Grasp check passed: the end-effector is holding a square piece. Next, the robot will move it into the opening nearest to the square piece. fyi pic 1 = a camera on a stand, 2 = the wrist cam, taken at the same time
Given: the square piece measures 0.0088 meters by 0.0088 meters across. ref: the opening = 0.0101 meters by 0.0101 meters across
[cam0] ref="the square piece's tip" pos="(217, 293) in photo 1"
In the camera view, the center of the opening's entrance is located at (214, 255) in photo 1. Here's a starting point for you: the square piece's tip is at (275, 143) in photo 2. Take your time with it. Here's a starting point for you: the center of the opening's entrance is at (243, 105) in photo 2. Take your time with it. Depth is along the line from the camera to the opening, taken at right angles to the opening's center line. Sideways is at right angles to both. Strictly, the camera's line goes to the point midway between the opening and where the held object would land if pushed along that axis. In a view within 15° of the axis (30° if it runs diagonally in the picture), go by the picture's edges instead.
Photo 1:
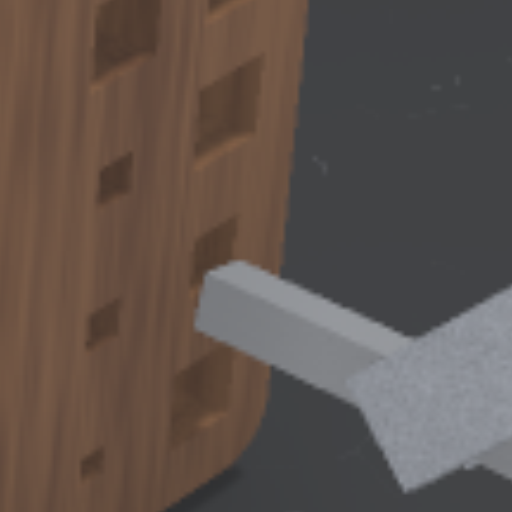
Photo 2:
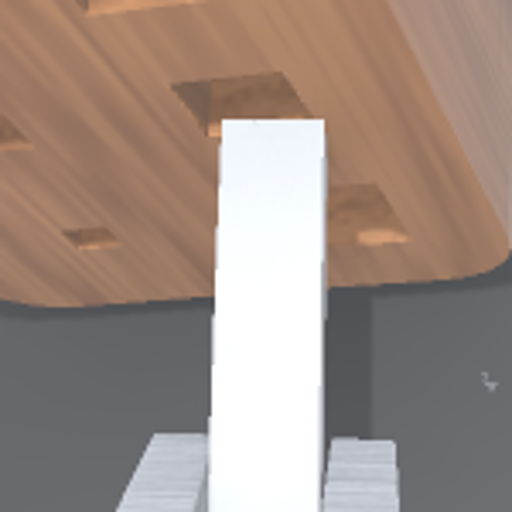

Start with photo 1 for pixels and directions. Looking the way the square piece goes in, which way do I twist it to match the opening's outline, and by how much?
Counterclockwise, 14°
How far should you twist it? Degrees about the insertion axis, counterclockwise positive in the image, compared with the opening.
+14
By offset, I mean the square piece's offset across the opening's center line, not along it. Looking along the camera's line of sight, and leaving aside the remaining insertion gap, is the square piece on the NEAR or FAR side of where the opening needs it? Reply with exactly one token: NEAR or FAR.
FAR
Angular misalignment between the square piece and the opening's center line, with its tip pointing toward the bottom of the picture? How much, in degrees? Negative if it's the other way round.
3
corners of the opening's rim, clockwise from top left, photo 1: (194, 241), (239, 213), (234, 270), (189, 298)
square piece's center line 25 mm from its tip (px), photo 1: (365, 363)
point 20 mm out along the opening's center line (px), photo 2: (228, 323)
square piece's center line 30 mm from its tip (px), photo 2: (268, 464)
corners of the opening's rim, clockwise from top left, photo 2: (167, 85), (281, 72), (316, 125), (208, 136)
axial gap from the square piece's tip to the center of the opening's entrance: 0.5 mm
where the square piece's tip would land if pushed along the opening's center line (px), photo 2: (276, 138)
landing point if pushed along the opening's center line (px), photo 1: (214, 292)
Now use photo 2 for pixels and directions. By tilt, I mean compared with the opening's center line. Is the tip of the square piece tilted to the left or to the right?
The tip is tilted to the left.
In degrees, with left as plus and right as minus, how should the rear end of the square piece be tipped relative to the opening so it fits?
+2°
